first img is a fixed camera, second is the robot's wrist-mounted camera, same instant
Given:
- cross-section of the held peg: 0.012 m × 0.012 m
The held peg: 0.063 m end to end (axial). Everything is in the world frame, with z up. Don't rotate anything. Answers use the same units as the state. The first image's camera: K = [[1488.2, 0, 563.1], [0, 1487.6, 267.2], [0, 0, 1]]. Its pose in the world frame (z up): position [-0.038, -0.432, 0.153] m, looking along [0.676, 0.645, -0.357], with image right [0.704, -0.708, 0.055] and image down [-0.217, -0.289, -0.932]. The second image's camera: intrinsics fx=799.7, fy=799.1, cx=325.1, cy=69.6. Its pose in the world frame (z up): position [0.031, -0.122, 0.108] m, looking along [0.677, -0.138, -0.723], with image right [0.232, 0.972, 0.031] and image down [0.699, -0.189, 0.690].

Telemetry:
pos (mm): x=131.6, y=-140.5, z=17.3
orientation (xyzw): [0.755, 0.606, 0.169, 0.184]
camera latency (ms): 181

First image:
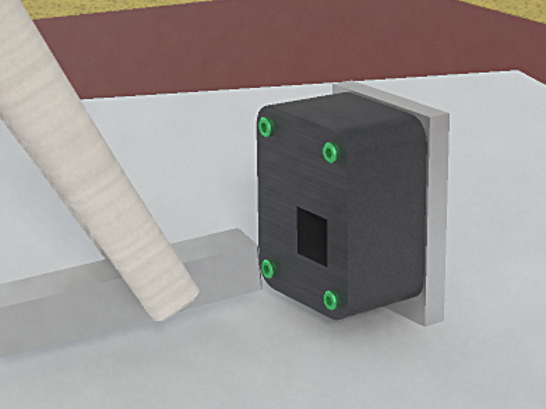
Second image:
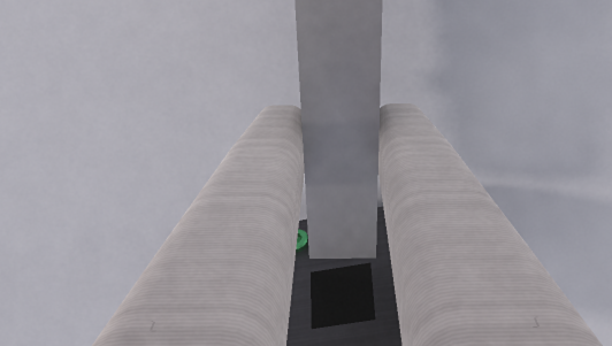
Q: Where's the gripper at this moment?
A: x=131.6, y=-140.5, z=17.3
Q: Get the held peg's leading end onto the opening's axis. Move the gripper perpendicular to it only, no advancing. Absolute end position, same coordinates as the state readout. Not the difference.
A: x=131.6, y=-144.2, z=20.6
